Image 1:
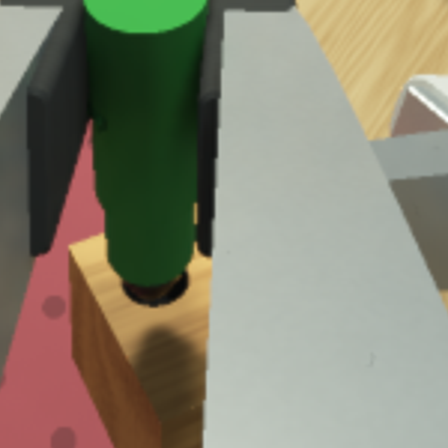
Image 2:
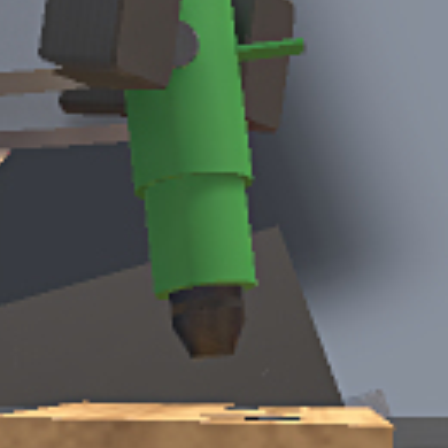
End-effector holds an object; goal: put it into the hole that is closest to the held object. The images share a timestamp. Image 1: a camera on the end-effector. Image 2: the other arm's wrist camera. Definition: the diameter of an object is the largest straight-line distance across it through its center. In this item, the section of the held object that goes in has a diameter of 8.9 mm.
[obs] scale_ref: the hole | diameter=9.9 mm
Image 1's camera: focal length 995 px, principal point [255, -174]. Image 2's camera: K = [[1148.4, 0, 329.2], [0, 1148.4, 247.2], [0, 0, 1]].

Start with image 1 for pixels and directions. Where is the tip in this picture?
[151, 284]
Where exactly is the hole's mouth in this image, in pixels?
[155, 280]
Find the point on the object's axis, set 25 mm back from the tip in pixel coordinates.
[149, 159]
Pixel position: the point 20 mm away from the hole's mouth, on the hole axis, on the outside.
[155, 170]
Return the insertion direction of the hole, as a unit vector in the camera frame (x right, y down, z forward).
[-0.03, 0.95, 0.32]
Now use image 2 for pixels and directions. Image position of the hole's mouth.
[262, 409]
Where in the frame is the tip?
[213, 356]
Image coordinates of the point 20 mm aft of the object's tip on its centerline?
[194, 195]
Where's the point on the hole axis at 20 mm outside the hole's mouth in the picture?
[267, 238]
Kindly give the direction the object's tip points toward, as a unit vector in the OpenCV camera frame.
[0.13, 0.98, -0.18]
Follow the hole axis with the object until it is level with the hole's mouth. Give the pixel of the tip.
[211, 406]
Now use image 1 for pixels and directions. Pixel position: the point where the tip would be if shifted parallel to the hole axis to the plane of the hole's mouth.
[151, 317]
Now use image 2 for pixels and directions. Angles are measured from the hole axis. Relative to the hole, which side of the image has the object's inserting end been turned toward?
Right
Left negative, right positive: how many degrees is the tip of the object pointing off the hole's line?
8°
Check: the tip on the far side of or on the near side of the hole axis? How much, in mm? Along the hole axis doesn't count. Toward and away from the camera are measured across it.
far side, 3.9 mm
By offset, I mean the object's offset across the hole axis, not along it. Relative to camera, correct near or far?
Near
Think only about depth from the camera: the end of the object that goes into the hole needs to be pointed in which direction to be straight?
Away from the camera
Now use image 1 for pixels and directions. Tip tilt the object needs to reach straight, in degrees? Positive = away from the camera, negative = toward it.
-10°
